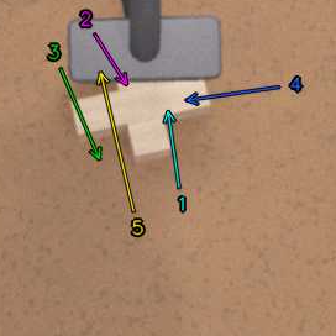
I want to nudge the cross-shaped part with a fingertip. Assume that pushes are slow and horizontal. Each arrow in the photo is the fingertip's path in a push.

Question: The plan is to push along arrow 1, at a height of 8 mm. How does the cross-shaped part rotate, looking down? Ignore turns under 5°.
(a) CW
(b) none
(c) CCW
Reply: c
